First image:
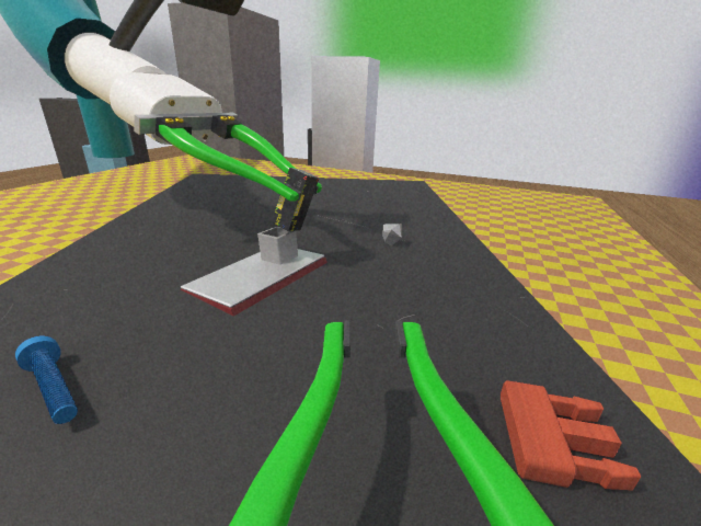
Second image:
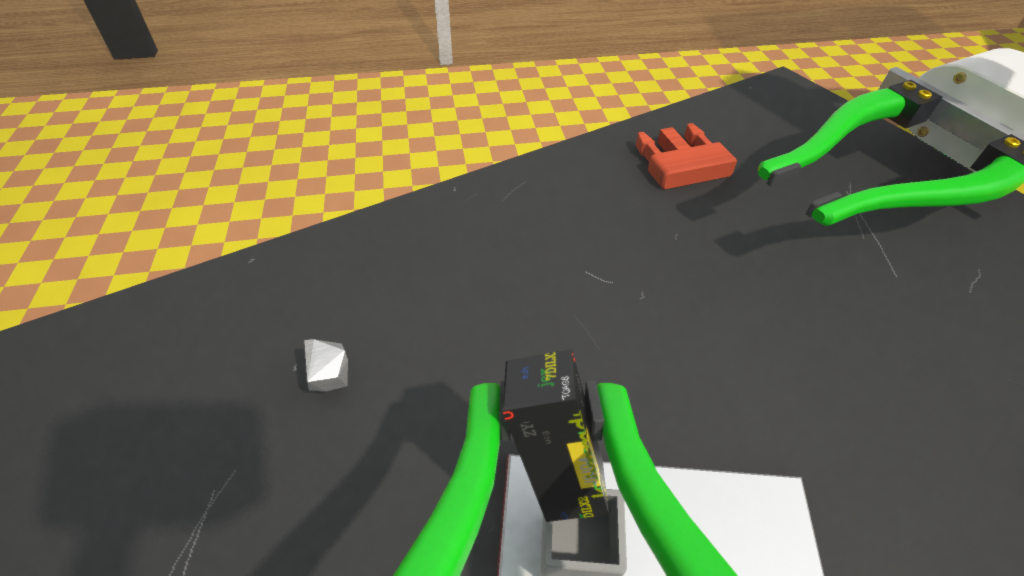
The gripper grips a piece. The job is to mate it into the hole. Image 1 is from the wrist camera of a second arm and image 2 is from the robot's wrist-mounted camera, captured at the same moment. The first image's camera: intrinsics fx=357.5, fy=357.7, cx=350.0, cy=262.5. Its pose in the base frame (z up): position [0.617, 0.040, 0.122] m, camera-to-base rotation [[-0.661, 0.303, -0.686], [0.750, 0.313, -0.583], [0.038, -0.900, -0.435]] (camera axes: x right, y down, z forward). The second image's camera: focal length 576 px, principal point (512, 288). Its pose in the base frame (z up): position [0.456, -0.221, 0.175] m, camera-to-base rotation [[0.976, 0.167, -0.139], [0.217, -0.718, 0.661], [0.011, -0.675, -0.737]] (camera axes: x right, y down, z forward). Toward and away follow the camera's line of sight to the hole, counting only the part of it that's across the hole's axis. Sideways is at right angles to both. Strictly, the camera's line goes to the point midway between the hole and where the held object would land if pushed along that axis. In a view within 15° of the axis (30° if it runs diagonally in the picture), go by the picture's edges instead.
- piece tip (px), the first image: (286, 226)
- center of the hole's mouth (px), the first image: (276, 231)
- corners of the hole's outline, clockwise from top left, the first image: (260, 233), (276, 227), (293, 230), (277, 237)
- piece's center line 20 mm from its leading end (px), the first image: (294, 201)
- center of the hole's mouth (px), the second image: (585, 526)
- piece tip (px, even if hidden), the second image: (576, 492)
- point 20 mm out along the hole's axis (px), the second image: (594, 501)
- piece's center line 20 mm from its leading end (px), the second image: (559, 441)
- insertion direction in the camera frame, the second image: [0.00, 0.62, 0.79]
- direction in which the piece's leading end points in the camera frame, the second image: [0.26, 0.80, 0.54]
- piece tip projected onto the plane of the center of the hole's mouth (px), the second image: (574, 497)
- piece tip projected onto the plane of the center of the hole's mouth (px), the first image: (286, 232)
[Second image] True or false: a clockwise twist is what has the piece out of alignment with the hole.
False
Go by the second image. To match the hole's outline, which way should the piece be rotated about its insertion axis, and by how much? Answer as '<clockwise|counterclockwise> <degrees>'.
clockwise 4.5
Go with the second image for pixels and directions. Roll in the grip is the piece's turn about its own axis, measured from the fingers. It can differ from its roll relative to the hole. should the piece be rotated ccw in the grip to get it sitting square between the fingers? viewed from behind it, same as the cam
yes
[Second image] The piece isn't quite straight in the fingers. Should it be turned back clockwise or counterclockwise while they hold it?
It should be turned back counterclockwise, 2.4 degrees.
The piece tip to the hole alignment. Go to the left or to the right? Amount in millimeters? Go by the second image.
5 mm right
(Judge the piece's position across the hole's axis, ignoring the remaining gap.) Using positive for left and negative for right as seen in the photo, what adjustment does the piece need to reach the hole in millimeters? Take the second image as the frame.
-5 mm
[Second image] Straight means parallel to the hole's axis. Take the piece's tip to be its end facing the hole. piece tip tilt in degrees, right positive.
21.0
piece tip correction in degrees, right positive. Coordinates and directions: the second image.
-21.0
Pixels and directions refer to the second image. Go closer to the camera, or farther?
Closer.
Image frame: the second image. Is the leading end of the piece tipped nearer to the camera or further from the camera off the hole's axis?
nearer
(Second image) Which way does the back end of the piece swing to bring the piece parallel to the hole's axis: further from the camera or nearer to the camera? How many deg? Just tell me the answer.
11.2° nearer
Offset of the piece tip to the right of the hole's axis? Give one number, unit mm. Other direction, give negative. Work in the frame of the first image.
7
